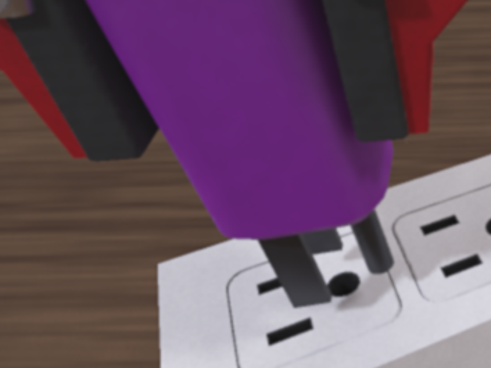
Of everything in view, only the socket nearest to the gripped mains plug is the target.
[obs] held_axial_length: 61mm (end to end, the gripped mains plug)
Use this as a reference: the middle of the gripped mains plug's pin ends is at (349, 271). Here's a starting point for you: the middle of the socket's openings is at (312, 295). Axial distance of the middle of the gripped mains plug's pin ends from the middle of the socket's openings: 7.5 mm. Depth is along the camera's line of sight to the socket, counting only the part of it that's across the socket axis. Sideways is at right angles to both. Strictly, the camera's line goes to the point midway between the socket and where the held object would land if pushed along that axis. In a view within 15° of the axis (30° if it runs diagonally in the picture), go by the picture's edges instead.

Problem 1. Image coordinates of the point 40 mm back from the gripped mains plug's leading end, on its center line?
(262, 72)

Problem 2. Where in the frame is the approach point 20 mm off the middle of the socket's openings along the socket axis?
(280, 218)

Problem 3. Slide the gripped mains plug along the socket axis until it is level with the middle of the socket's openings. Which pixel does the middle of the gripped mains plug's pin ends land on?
(358, 298)

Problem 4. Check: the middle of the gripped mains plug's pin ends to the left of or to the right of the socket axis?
Right

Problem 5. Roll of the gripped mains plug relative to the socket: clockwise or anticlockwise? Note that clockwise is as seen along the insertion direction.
Clockwise

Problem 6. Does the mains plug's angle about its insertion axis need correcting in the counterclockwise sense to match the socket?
Yes.

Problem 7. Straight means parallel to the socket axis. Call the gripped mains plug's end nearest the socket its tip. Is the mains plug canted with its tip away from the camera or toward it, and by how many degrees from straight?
Tip toward the camera, 5°

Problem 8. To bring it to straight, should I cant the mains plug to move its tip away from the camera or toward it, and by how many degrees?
Tip away from the camera, 5°

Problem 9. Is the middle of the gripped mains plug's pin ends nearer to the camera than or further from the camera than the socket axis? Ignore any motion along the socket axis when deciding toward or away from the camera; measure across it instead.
Nearer

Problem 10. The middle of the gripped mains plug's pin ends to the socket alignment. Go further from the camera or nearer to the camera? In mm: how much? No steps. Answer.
Further, 5 mm

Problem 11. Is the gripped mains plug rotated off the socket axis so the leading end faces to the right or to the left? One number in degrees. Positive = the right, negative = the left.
+3

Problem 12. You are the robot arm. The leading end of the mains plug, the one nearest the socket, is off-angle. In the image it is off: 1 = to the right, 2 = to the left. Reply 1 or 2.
1

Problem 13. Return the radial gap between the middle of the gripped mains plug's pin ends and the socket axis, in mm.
9 mm
